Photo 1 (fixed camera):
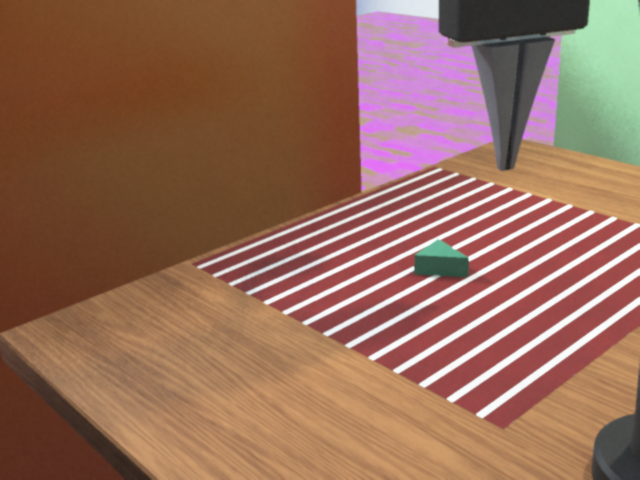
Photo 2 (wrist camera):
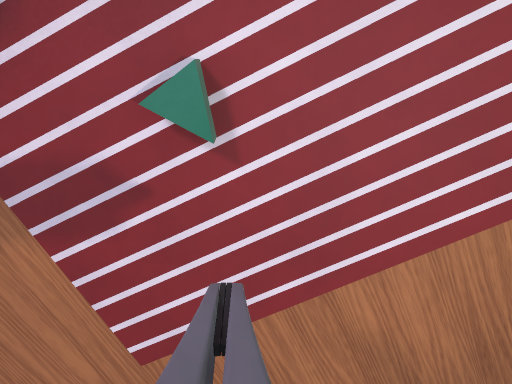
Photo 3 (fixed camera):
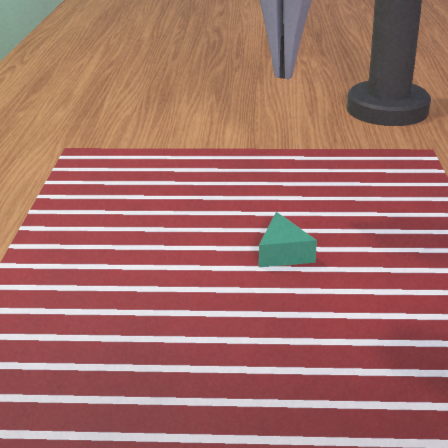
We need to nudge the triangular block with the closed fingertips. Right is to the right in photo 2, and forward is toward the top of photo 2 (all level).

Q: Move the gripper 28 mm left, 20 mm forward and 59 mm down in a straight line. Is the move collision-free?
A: Yes
